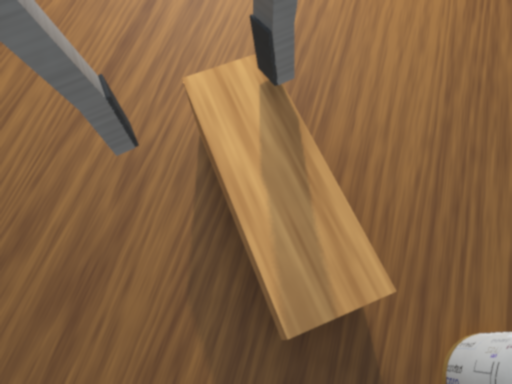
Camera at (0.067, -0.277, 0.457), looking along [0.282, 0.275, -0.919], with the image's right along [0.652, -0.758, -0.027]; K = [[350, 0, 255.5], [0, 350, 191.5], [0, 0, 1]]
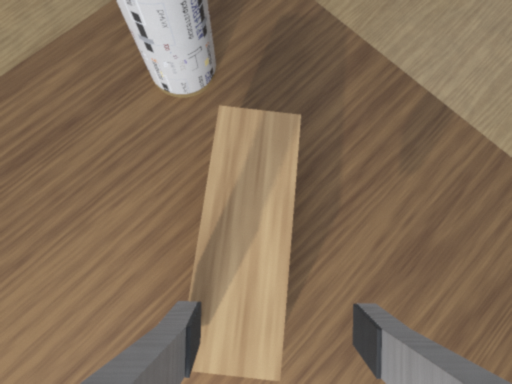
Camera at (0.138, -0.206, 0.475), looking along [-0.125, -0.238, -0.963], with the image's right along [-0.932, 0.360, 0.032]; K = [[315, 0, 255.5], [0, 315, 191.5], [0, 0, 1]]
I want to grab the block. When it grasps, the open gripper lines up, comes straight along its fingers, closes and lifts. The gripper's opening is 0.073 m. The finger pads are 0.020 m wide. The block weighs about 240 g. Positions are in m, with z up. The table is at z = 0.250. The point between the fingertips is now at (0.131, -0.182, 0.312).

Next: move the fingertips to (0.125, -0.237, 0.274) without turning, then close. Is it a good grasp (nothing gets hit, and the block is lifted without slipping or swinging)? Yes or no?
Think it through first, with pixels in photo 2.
Open fingertips: (191, 224) and (305, 227)
Their height above the table: 0.024 m
Way in: clear.
The fingers overlap it by 0.035 m from their tips.
Width at the pads: 0.051 m
Once gripped, the pads press on it about 5° from head-on.
Weight: about 240 g
Center of mass: (246, 234)
The pads can hold that.
Answer: Yes
